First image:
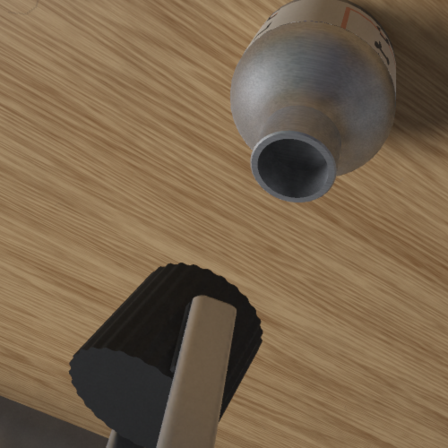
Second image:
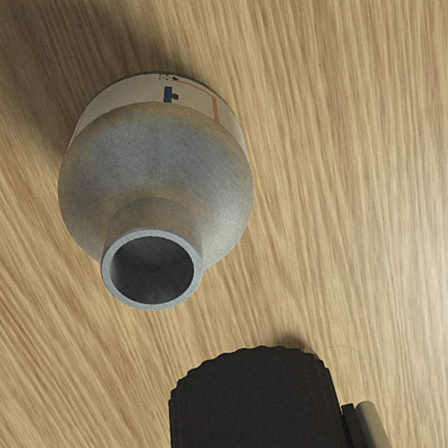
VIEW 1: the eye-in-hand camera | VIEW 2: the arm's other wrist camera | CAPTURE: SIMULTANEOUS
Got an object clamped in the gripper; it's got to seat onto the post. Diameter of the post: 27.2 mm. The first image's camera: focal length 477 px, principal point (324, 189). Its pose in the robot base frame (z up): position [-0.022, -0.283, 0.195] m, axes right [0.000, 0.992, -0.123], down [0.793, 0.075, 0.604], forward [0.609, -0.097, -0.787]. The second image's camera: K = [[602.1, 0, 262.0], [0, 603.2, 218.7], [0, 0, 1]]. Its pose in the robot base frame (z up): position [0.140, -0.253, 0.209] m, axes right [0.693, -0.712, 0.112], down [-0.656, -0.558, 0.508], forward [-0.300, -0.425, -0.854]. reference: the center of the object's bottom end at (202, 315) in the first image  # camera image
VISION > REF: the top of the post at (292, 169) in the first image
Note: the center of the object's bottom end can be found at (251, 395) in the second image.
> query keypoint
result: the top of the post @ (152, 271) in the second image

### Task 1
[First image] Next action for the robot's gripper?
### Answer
Tilt the object's tail end 12° to the right and 2° further from the camera, pivoting on its leading end. Move the object 10.0 mm to the right and 19.7 mm nearer to the camera. Then guide it straight on.
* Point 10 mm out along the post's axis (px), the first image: (286, 189)
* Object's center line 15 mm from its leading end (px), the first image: (169, 361)
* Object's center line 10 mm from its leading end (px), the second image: (259, 441)
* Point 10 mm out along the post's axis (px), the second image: (150, 294)
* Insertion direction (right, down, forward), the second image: [-0.11, -0.51, 0.85]
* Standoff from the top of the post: 45.7 mm
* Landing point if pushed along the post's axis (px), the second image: (235, 266)
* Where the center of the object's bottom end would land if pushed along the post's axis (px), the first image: (247, 203)
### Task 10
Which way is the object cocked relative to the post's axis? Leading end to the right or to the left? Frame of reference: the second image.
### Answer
Left
